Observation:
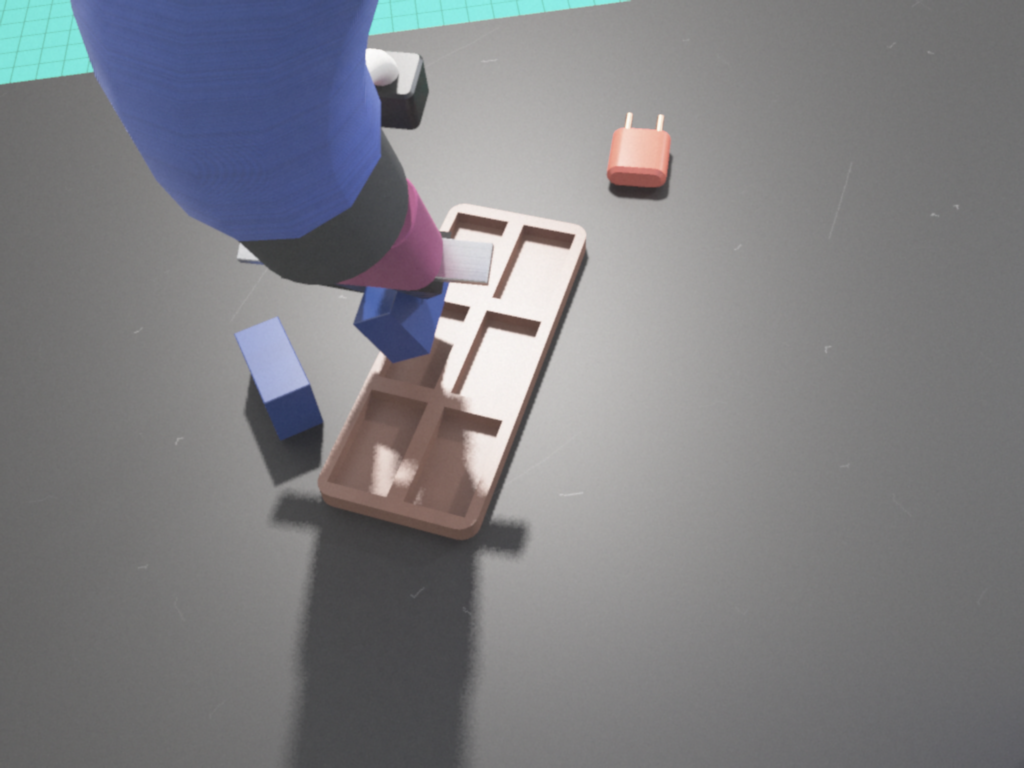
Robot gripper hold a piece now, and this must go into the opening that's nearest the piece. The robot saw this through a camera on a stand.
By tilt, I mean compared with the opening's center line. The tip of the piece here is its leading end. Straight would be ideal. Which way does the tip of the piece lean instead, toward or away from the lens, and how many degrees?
Toward the lens, 12°
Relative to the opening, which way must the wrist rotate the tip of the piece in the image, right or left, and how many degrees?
Left, 27 degrees
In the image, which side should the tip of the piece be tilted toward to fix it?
Left
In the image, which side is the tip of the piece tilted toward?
Right
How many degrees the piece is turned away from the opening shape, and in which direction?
8° counterclockwise
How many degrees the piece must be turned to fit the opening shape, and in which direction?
8° clockwise
